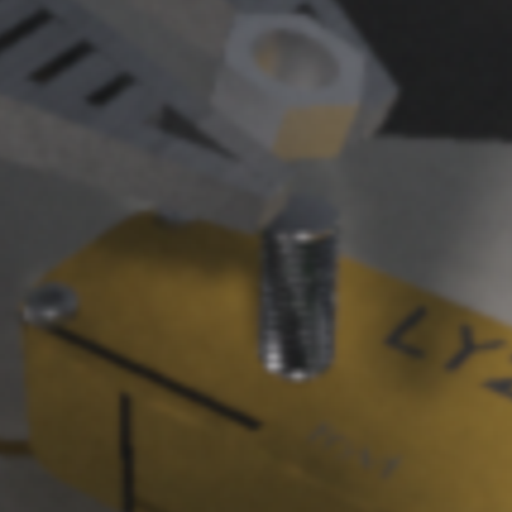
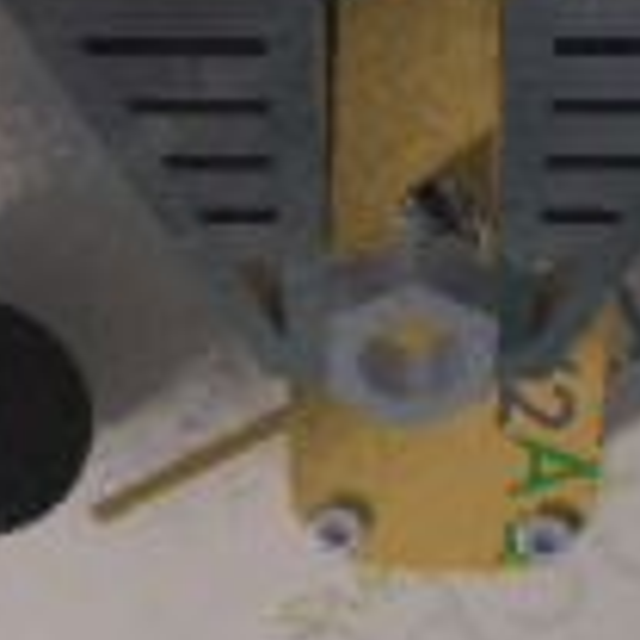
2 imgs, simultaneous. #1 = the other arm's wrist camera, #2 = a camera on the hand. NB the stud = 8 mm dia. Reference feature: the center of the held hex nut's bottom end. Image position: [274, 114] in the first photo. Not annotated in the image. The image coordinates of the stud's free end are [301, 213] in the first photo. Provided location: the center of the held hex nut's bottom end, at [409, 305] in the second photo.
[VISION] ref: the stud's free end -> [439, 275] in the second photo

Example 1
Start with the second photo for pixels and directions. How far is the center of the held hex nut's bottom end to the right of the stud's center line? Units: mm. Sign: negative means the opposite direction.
-2.7
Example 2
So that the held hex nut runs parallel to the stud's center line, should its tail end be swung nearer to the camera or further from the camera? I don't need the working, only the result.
nearer
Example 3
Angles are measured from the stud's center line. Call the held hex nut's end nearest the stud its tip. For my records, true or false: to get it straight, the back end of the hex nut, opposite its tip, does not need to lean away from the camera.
True
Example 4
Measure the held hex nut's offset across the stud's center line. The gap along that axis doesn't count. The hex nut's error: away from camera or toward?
Toward the camera.
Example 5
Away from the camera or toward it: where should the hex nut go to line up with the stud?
Away from it
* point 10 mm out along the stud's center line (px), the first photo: [303, 126]
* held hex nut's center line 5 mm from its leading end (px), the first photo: [290, 73]
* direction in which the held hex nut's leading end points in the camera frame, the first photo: [-0.27, 0.72, 0.64]
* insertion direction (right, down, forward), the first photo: [0.00, 0.84, 0.54]
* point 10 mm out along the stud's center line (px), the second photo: [442, 314]
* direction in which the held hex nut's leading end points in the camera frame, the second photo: [-0.02, -0.60, 0.80]
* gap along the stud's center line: 12.1 mm
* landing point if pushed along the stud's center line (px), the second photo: [408, 257]
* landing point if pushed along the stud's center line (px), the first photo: [272, 221]
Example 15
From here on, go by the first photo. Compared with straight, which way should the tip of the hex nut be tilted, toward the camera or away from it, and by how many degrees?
Toward the camera, 8°
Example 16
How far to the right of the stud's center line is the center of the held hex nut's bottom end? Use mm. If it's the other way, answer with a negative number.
-2.8
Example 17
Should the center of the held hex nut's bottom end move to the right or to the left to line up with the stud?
right
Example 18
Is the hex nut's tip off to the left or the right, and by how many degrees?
The left, 16°
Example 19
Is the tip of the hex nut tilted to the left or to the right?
The tip is tilted to the left.
